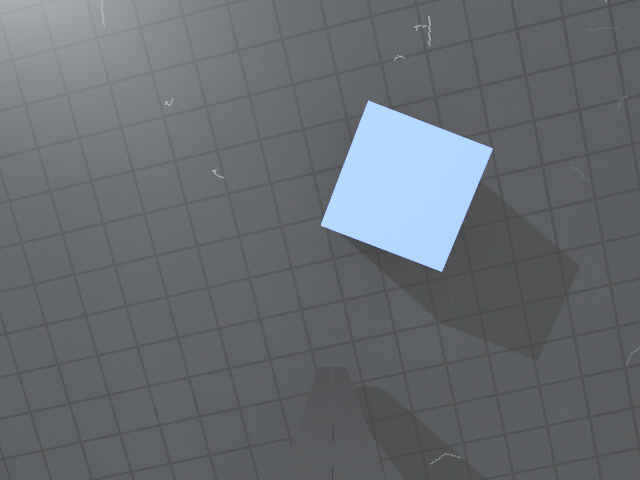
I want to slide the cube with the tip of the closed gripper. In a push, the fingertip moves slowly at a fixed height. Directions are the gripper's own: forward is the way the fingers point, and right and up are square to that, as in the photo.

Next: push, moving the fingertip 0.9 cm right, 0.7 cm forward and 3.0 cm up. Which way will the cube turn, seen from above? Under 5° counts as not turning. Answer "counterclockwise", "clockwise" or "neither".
neither

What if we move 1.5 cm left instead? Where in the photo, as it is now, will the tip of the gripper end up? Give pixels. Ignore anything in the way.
(261, 374)

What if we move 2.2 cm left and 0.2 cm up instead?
(225, 368)

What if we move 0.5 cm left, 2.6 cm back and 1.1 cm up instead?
(298, 418)

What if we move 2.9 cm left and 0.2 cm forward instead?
(193, 369)
